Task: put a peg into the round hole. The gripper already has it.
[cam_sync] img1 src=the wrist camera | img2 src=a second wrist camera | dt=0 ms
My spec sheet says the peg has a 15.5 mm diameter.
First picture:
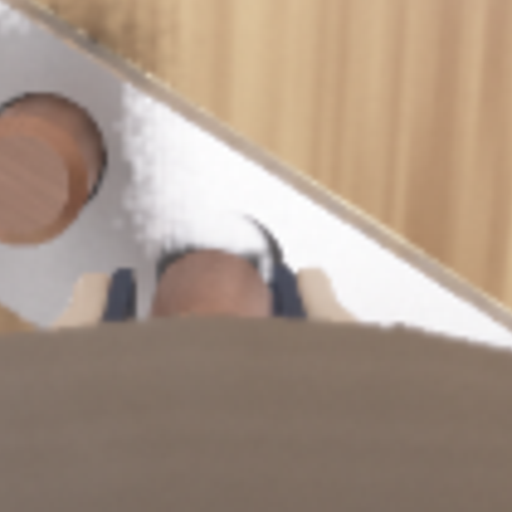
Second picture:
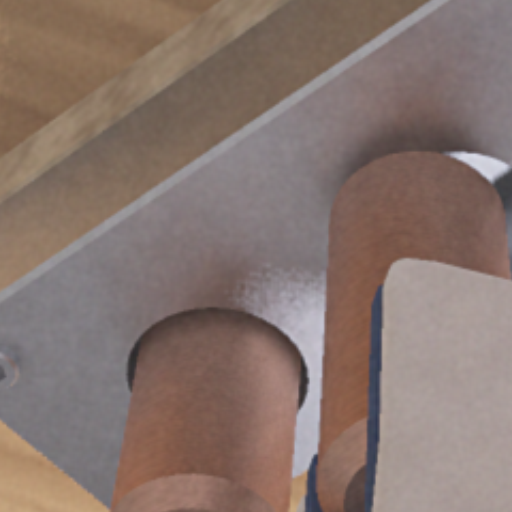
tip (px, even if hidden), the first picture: [212, 303]
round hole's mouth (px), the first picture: [221, 273]
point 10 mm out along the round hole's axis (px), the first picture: [222, 290]
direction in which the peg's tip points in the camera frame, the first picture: [0.05, -0.14, 0.99]
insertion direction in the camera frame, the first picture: [0.01, -0.14, 0.99]
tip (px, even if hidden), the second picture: [417, 213]
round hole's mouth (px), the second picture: [454, 232]
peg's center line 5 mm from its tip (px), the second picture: [417, 245]
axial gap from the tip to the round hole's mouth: 0.4 mm
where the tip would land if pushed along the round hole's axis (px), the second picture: [417, 210]
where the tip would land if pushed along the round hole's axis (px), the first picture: [212, 303]
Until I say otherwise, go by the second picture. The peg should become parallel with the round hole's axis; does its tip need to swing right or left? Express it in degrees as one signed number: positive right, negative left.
1
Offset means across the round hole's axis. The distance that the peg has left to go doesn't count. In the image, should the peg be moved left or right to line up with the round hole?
Right
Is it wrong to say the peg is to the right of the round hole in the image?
Yes
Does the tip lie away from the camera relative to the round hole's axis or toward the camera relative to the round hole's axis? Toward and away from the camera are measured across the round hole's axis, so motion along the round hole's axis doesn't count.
toward
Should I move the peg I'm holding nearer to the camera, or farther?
I should move it farther.
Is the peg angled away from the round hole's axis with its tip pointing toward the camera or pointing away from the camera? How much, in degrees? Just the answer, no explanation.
away, 2°
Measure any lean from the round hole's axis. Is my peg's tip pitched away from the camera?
Yes.
